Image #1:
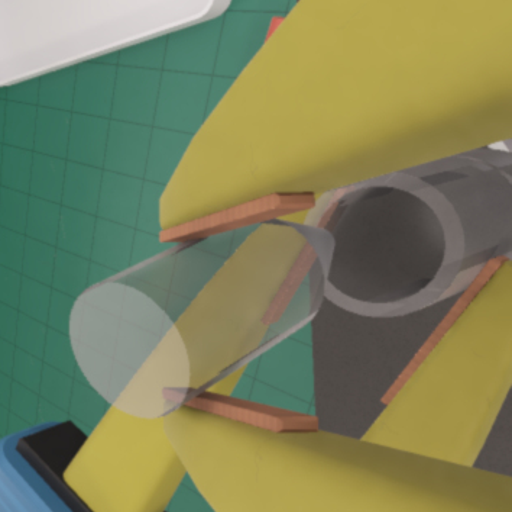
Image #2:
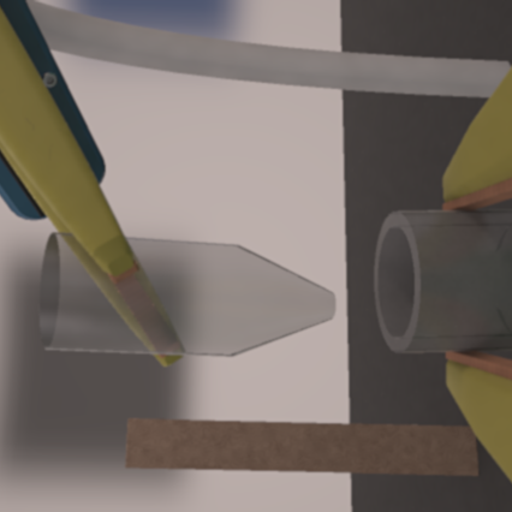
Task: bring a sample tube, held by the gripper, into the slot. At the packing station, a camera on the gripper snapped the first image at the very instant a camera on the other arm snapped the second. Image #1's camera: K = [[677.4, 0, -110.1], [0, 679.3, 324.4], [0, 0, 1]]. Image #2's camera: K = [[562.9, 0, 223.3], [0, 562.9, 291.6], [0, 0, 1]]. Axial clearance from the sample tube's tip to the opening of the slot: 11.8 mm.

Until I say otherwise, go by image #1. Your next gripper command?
Tilt the sample tube's back end 8° up in the image, pivoting on its leading end. Shift the sample tube 3.5 mm down in the image and 2.3 mm toward the camera. Then slide it straight in.

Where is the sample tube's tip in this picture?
[319, 242]

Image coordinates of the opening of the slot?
[374, 245]

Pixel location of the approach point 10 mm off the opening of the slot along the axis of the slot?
[344, 255]

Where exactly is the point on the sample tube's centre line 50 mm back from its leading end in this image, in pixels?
[130, 348]

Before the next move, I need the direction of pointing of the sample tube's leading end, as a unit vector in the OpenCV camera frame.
[0.82, -0.36, 0.45]

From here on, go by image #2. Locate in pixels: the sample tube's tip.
[331, 305]

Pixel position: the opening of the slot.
[394, 282]

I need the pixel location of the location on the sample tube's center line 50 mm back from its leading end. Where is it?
[57, 291]

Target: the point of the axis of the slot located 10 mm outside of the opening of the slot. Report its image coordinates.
[341, 283]

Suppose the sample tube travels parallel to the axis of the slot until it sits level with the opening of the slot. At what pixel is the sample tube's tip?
[393, 304]

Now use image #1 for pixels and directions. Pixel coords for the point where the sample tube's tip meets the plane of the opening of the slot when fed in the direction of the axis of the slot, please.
[354, 231]

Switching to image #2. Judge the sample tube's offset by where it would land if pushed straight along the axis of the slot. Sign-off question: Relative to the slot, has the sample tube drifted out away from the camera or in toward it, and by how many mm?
Out away from the camera, 0.7 mm

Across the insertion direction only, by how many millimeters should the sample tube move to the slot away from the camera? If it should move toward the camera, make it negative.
-0.7 mm

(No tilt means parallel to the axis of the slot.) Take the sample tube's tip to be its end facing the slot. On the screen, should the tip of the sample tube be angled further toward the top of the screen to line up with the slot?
Yes

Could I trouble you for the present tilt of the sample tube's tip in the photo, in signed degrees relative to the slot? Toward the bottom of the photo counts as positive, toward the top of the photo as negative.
+4°

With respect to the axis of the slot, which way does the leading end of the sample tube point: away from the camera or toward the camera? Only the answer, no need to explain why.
away

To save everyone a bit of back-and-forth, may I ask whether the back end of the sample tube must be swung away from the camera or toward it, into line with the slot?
Away
